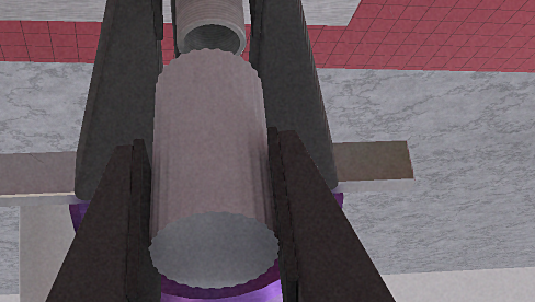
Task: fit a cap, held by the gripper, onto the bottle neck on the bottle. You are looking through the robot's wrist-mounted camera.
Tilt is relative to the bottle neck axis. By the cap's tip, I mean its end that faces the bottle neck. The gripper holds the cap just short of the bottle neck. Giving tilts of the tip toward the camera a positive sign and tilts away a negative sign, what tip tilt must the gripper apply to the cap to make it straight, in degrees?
+12°
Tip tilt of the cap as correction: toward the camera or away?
As correction, the tip should be tilted 12° toward the camera.
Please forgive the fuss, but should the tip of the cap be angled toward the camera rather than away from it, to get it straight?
Yes
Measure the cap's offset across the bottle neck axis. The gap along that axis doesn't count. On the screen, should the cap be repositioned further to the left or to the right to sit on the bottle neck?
It should be repositioned further to the right.
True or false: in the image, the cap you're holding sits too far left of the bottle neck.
True
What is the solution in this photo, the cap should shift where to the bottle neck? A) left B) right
B
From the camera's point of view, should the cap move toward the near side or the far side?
Toward the near side.
